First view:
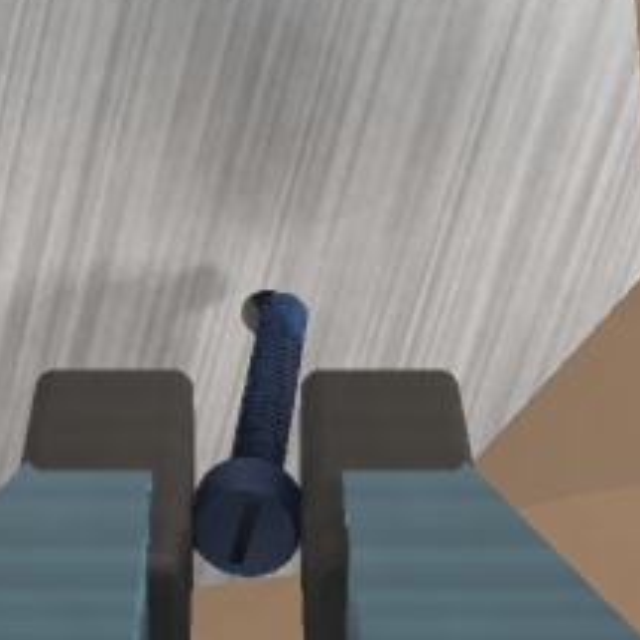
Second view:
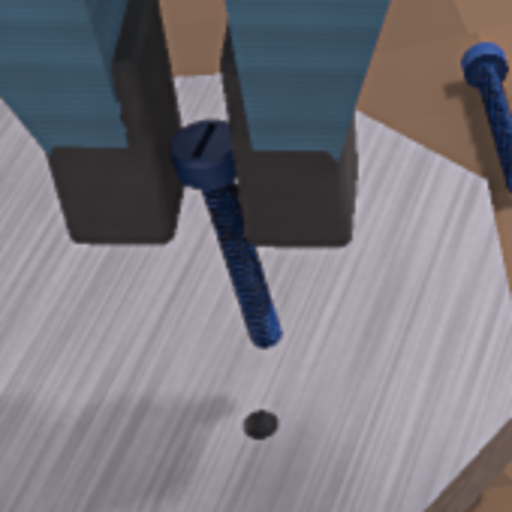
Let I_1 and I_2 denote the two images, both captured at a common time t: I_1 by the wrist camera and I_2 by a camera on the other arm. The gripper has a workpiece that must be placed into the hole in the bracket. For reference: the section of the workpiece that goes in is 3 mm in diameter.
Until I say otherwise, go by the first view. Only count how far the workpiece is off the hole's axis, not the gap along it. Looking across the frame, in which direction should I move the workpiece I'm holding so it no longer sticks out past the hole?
To the left.
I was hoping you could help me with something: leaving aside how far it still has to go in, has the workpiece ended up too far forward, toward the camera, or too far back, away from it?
forward
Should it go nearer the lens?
No
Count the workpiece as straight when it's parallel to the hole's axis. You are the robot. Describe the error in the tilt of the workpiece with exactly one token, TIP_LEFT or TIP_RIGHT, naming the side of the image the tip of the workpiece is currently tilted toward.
TIP_RIGHT
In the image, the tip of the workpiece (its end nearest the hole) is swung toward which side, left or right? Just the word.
right
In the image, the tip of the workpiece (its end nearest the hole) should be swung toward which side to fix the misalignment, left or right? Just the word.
left
